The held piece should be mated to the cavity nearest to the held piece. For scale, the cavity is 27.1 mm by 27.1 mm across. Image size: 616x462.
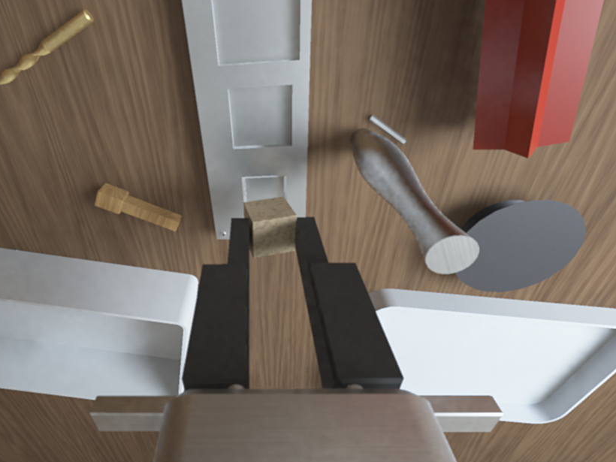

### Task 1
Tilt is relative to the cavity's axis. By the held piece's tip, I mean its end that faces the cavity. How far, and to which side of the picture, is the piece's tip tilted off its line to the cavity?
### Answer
15.8° to the left
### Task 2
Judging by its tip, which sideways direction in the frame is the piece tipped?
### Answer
Left
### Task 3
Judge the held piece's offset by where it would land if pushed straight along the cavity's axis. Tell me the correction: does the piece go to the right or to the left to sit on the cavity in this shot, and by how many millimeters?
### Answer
To the right, 1 millimeter
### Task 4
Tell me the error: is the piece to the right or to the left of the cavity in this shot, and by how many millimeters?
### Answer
To the left, 1 millimeter
